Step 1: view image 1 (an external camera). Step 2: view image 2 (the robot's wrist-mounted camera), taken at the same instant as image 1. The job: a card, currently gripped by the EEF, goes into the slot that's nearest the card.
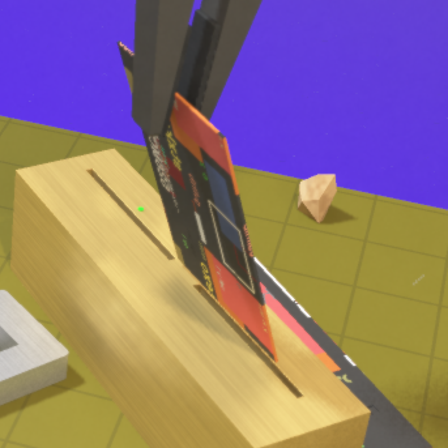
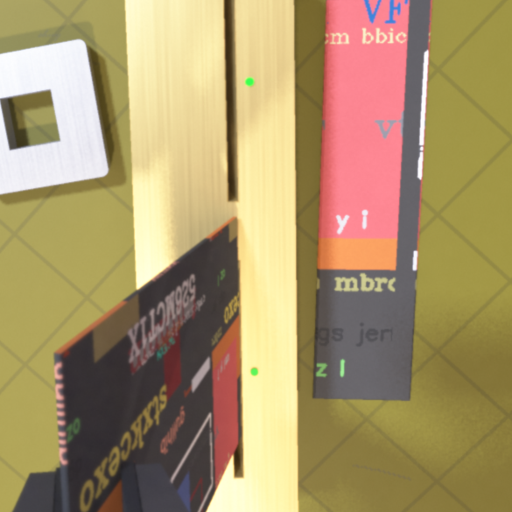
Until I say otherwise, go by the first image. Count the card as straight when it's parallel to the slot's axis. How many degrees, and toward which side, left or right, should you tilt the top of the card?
15.6 degrees, right

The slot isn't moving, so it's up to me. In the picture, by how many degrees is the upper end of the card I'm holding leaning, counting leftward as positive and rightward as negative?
15.6°

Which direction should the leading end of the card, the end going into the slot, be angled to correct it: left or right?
left

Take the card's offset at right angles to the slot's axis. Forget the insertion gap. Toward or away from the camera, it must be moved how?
Toward the camera

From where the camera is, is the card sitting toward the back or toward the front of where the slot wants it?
back

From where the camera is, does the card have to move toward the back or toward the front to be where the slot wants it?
front

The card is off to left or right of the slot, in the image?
Left

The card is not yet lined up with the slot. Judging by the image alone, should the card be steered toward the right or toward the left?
Toward the right

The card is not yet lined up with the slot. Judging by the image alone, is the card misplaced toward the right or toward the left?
Toward the left

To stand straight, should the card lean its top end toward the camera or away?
away
